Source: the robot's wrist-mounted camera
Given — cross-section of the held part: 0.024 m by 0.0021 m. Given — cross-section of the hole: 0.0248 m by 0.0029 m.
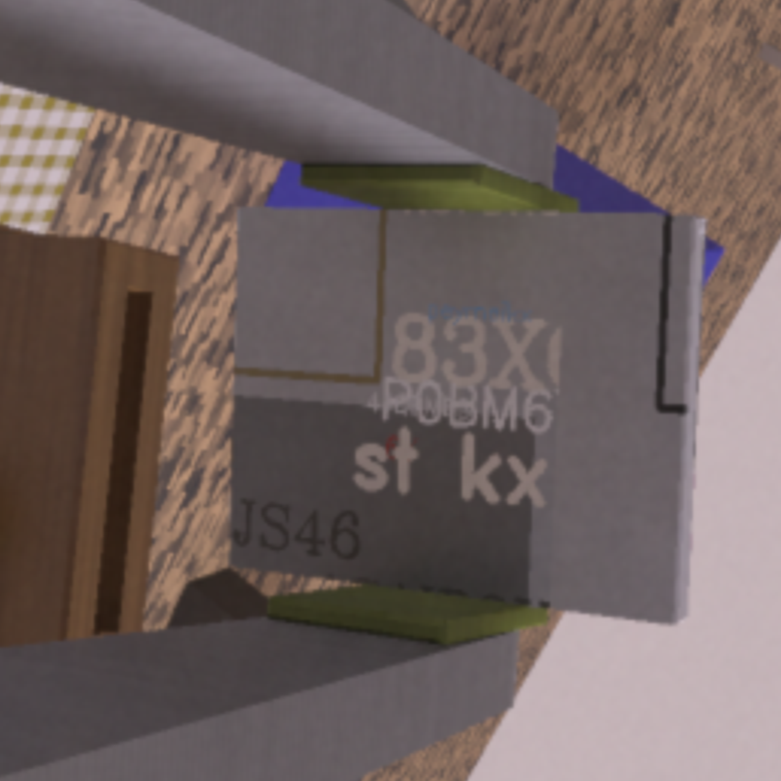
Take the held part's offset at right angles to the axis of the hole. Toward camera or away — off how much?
2.6 mm toward the camera.
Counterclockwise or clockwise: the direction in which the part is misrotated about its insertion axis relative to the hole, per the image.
counterclockwise
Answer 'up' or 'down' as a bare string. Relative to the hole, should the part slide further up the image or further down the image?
down
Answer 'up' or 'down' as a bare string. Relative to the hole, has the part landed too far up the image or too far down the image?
up
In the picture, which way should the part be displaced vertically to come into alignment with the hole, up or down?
Down
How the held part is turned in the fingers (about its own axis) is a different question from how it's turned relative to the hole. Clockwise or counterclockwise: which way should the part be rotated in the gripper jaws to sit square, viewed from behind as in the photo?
Clockwise
